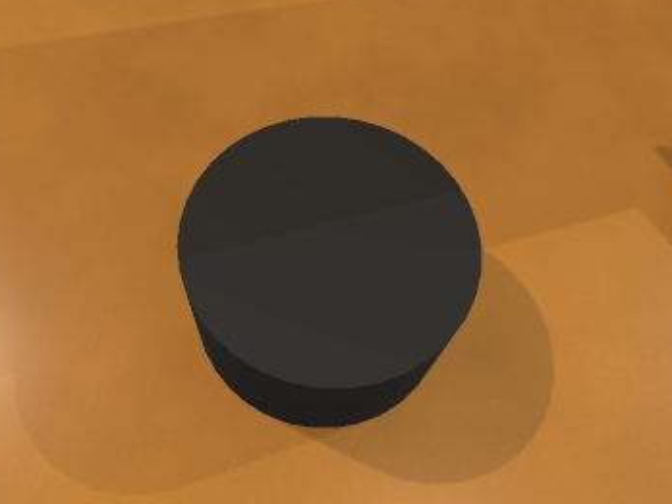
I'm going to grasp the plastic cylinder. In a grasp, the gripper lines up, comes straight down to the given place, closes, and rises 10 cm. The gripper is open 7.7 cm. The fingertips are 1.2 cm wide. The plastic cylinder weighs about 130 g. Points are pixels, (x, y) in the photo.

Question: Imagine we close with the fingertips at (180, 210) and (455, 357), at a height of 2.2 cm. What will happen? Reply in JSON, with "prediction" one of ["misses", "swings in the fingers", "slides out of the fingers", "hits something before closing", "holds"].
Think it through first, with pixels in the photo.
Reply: Way in: clear.
The fingers overlap it by 1.7 cm from their tips.
Width at the pads: 6.7 cm
Once gripped, the pads press on it head-on.
Weight: about 130 g
Center of mass: (324, 270), 0.5 cm horizontally from the middle of where it's gripped
The pads can hold that.
Answer: {"prediction": "holds"}
